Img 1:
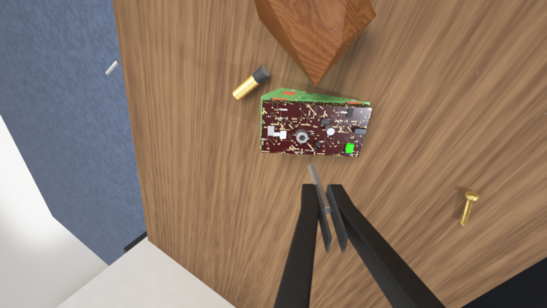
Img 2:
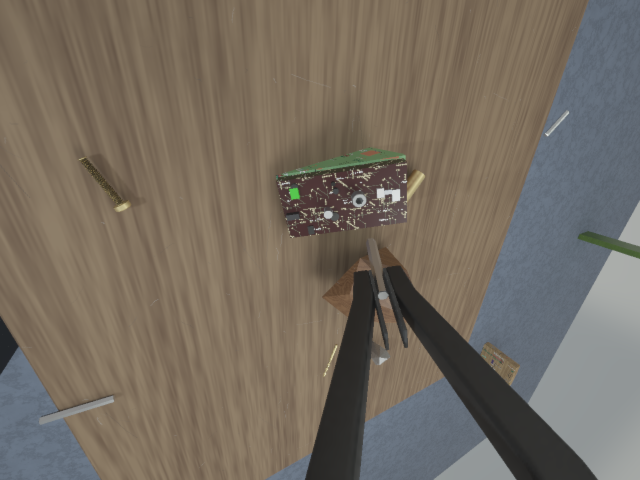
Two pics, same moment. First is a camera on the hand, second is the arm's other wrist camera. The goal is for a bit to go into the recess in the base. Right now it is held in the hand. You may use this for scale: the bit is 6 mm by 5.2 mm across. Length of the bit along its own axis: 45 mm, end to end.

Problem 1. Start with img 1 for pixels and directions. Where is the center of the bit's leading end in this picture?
(311, 166)
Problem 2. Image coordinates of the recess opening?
(302, 138)
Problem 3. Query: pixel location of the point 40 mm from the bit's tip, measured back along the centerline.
(324, 204)
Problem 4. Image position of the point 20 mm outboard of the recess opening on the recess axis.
(304, 148)
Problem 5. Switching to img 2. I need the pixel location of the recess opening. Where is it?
(359, 200)
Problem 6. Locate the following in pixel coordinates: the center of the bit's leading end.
(370, 241)
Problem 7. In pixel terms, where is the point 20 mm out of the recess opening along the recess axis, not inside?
(362, 212)
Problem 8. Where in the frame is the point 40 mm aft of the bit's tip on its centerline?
(381, 287)
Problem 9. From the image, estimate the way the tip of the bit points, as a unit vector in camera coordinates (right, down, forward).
[0.04, -0.51, 0.86]
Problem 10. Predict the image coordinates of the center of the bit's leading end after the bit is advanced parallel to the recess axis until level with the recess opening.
(359, 204)
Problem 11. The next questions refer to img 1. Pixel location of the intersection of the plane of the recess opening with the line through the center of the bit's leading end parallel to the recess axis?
(302, 134)
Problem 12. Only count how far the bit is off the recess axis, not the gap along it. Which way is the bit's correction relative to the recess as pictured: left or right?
Left
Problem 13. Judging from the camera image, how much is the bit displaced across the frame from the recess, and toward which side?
1.2 mm toward the right
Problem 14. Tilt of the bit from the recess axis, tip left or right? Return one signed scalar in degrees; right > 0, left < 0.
-2
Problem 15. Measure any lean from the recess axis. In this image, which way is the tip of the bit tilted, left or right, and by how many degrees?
Left, 2 degrees
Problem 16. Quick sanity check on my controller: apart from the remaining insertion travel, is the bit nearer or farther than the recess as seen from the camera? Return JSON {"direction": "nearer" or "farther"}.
{"direction": "nearer"}
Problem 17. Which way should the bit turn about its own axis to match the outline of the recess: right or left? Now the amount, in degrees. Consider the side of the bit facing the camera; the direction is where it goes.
Hard to tell from this view: somewhere between 28° left and 6° right. A closer look or another angle would help.
